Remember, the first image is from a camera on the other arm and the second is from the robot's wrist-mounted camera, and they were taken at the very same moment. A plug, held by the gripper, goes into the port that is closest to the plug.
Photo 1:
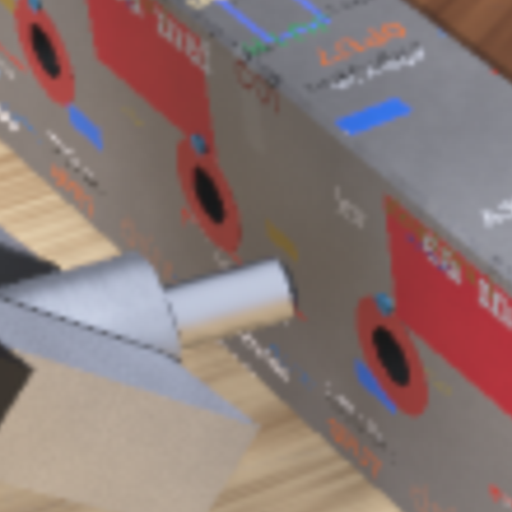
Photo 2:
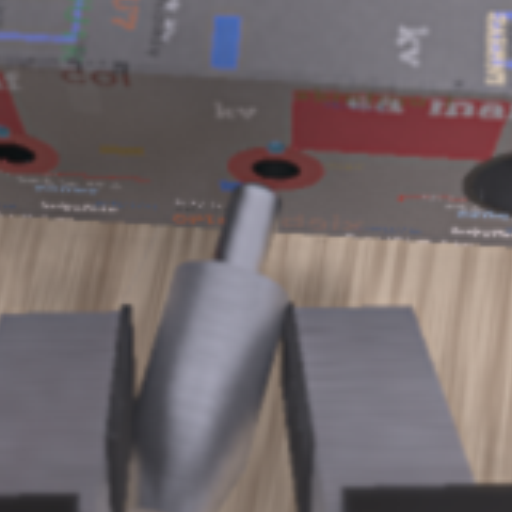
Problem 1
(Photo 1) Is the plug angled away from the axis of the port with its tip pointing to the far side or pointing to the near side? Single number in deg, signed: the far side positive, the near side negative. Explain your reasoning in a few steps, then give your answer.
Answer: Tip at x=289, y=284
10 mm back along its center line: x=169, y=319
If it were straight, that would be at x=179, y=330
The difference has a component of 5.5 px to the far side
At about 4.22 px/mm, that's 5.5 / 4.22 = 1.3 mm
Its back end leans asin(1.3 / 10) = 7° that way, so its tip points to the near side
So: -7
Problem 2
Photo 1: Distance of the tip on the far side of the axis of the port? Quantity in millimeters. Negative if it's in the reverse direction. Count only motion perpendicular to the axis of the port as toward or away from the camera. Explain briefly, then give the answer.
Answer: Photo 1: tip at x=289, y=284, port at x=391, y=356
Photo 2: tip at x=258, y=191, port at x=275, y=169
Let g be the gap along the axis, d the offset away from photo 1's camera, and s the offset downward in photo 1
s ≈ -8.9 mm
In photo 1 it looks 5.0 mm out along the axis: 0.93 g + 0.37 d + 0.01 s = 5.0
In photo 2 it looks -1.6 mm across the axis (right is positive): -0.75 d + 0.66 s = -1.6
Solving: g = 7.7 mm, d = -5.7 mm
So: -5.7
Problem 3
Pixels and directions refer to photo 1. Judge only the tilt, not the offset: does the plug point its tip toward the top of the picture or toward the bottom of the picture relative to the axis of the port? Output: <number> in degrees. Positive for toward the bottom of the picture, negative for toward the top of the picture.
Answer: +7
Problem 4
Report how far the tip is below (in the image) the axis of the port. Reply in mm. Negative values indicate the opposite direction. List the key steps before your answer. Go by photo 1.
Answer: Tip at x=289, y=284, port at x=391, y=356
Gap along the axis ≈ 7.8 mm
Pushed straight in, it lands at x=372, y=250
Its miss has a component of 104.9 px toward the top of the picture
Scale that way ≈ 11.81 px/mm
Offset = 104.9 / 11.81 = 8.9 mm
So: -8.9
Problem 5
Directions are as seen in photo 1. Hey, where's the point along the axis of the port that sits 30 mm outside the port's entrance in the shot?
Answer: x=64, y=500
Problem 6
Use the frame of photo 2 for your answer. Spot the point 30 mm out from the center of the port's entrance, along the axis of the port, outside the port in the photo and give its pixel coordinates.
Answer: x=256, y=423
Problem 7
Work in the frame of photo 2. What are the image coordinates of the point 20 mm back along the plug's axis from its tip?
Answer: x=209, y=368
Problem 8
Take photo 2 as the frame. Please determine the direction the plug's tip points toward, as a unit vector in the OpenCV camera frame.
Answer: [0.25, -0.92, 0.30]
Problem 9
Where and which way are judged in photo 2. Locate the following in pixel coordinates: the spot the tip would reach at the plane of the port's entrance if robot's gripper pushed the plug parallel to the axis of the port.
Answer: x=264, y=124
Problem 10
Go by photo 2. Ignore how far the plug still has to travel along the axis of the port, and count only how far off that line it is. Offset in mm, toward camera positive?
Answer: 10.5 mm
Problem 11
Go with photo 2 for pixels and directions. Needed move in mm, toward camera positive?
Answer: -10.5 mm
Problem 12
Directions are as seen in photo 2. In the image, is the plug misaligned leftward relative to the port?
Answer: Yes
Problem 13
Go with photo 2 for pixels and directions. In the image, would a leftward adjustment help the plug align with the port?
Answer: No
